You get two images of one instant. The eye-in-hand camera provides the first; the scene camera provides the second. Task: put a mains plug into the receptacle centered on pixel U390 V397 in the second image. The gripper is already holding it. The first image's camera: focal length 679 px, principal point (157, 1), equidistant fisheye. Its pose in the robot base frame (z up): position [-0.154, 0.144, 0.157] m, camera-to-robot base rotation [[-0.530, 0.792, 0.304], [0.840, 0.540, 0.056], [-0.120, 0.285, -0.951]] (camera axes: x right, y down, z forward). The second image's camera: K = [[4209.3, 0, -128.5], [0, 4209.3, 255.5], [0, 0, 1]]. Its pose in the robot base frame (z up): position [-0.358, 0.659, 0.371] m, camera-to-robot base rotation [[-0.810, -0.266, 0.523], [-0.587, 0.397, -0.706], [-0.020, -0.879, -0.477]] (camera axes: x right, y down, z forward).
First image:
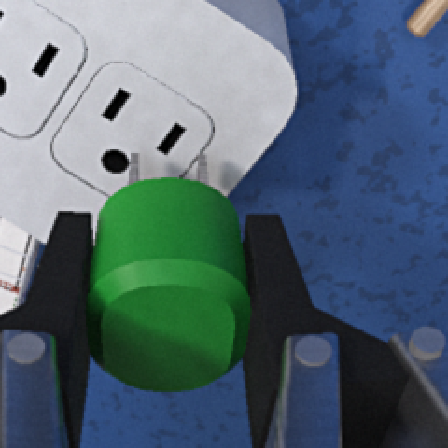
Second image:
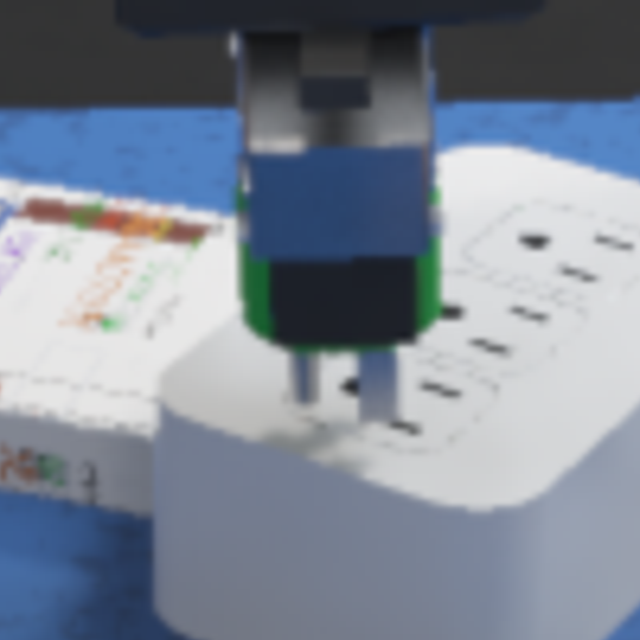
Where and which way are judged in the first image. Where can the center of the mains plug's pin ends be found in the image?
(167, 187)

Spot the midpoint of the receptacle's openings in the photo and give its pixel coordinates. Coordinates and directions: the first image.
(130, 141)

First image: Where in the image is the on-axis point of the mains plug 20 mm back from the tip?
(167, 255)

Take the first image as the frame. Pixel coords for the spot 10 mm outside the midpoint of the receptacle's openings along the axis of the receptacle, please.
(121, 166)

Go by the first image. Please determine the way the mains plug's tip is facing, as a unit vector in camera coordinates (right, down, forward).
[0.01, -0.35, 0.94]

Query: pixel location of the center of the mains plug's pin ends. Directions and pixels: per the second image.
(344, 398)

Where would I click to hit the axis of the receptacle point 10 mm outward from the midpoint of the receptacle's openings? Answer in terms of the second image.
(393, 341)

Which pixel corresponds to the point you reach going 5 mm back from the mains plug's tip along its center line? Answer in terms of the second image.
(343, 371)

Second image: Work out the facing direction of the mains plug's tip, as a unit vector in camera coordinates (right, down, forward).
[0.10, 0.82, 0.56]

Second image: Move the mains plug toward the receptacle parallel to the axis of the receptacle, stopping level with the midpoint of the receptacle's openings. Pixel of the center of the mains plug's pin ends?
(343, 423)

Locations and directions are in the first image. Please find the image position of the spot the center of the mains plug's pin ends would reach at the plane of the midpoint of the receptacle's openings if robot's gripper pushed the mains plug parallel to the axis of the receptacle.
(169, 175)

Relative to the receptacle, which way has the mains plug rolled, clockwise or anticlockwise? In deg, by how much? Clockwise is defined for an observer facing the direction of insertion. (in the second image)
31° anticlockwise

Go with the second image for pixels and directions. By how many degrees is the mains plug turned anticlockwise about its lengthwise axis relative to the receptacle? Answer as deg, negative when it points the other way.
+31

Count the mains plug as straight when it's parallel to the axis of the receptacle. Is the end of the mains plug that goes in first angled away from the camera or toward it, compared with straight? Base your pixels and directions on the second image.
away

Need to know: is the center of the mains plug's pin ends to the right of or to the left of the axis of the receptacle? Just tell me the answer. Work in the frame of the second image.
left

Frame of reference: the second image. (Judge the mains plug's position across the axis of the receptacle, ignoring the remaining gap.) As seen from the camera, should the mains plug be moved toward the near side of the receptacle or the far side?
far

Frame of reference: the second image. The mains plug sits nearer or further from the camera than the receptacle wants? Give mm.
Nearer, 8.4 mm.

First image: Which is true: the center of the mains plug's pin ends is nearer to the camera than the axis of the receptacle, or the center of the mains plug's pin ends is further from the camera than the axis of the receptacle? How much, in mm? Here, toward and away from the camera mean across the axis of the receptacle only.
5.5 mm further
